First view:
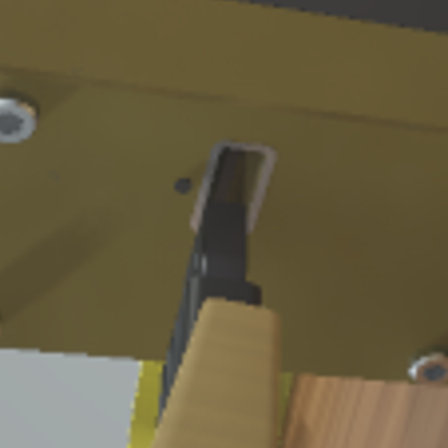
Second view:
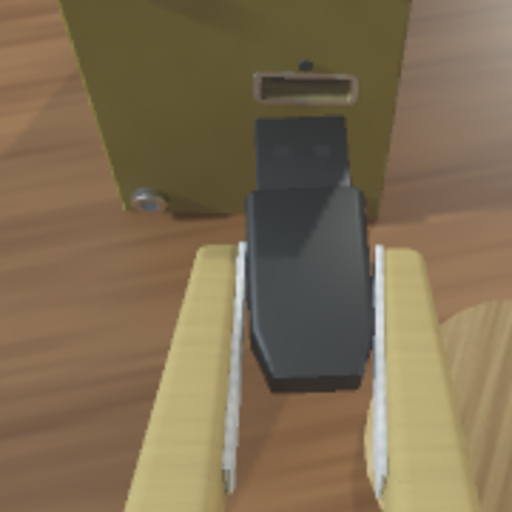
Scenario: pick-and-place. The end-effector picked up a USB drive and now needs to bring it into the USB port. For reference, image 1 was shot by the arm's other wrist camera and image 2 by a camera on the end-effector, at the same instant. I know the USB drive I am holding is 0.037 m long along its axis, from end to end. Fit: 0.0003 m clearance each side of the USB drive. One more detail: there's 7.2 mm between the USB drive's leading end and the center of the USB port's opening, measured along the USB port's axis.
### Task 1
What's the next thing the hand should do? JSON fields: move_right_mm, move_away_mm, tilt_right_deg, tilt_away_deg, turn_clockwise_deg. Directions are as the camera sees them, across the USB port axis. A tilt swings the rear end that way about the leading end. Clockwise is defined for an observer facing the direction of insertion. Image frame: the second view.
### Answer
{"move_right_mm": 0.6, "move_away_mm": 1.6, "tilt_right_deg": -4, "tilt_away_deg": 2, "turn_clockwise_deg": 0}
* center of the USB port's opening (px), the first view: [232, 190]
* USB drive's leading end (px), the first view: [215, 242]
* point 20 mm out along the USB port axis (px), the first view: [230, 340]
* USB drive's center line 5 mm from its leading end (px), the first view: [214, 277]
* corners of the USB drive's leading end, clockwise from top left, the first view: [206, 197], [249, 203], [225, 286], [183, 280]
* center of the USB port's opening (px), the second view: [305, 89]
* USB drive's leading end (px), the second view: [299, 125]
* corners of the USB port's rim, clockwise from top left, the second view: [259, 76], [352, 79], [350, 101], [260, 99]
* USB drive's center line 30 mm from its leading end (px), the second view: [312, 330]
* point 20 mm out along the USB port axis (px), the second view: [301, 215]
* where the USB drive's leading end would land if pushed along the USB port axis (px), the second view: [301, 82]
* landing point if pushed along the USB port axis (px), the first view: [217, 192]
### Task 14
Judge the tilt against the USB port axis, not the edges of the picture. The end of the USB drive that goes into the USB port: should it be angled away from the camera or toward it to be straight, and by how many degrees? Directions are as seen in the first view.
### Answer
Toward the camera, 5°
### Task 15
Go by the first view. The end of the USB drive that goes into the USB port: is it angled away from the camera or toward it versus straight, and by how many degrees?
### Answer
Away from the camera, 5°
